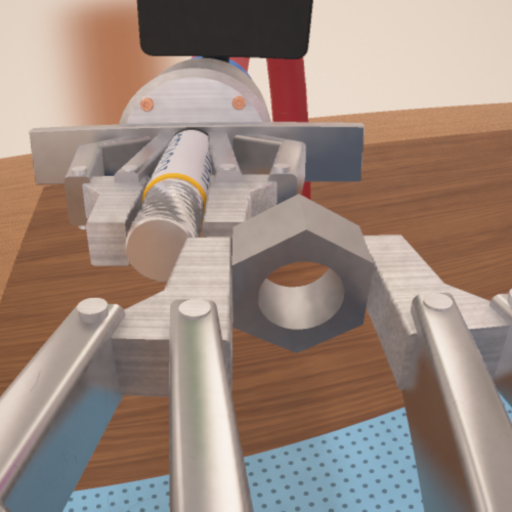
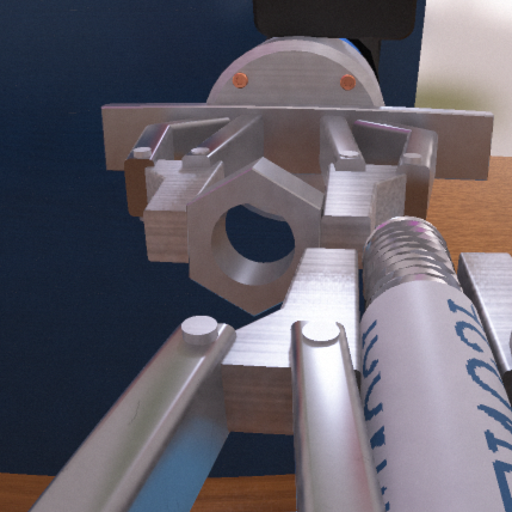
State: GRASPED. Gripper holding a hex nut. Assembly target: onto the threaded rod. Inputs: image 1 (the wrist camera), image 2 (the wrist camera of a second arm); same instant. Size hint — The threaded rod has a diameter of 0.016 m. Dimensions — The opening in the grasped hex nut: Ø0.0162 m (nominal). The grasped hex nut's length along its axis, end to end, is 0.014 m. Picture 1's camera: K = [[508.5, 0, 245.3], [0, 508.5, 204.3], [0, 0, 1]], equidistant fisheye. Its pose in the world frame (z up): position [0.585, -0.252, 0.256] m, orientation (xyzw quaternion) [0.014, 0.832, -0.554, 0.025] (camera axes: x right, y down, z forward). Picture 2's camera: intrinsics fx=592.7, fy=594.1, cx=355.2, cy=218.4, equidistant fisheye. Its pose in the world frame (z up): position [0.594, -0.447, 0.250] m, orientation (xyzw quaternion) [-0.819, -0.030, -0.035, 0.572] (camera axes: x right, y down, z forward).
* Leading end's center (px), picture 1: [295, 256]
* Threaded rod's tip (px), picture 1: [160, 251]
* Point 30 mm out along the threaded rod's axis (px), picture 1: [135, 332]
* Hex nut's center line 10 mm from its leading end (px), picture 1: [299, 285]
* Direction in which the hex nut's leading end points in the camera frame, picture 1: [-0.01, -0.48, 0.88]
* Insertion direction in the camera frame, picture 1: [-0.01, -0.36, 0.93]
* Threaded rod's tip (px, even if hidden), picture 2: [404, 254]
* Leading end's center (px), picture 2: [252, 245]
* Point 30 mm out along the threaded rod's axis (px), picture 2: [393, 198]
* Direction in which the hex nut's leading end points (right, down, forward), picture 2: [0.01, 0.25, -0.97]
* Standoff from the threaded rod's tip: 2.4 mm
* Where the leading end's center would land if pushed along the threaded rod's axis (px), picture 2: [250, 250]
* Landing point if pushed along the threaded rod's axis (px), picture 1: [293, 251]
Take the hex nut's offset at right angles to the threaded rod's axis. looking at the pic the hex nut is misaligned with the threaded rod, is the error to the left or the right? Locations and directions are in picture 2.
to the left
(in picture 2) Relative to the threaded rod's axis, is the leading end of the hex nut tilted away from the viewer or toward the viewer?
Toward
